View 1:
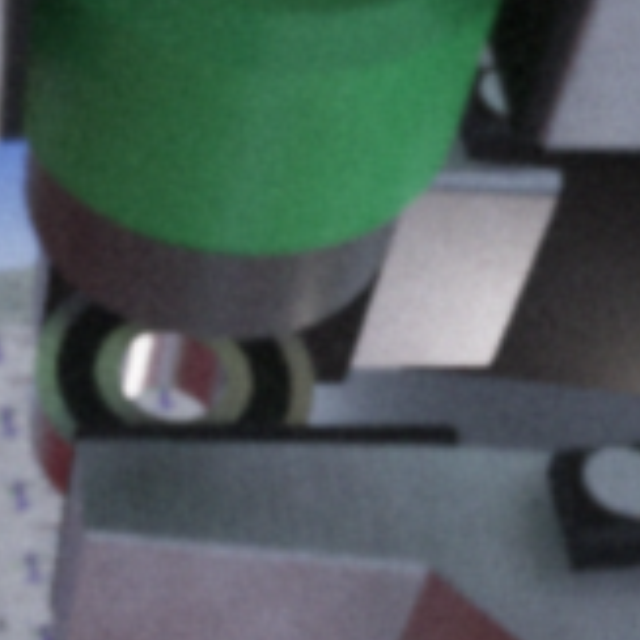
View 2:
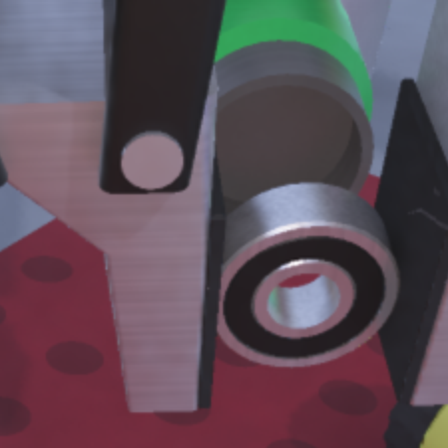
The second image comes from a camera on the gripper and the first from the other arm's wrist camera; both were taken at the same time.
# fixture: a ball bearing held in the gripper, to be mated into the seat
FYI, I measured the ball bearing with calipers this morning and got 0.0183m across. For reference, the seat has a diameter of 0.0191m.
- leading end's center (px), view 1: (173, 375)
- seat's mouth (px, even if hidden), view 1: (205, 194)
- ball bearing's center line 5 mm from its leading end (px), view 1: (164, 419)
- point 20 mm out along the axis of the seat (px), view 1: (164, 394)
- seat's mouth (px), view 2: (275, 164)
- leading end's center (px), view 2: (295, 261)
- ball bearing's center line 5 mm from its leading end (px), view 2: (301, 293)
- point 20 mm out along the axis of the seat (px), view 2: (299, 278)
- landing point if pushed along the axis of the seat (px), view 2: (274, 162)
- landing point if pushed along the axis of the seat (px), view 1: (211, 196)
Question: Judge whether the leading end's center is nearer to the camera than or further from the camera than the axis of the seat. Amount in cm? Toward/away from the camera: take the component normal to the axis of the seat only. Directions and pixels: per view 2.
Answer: nearer, 0.03 cm
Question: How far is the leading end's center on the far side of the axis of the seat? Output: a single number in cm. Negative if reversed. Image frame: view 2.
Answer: -0.03
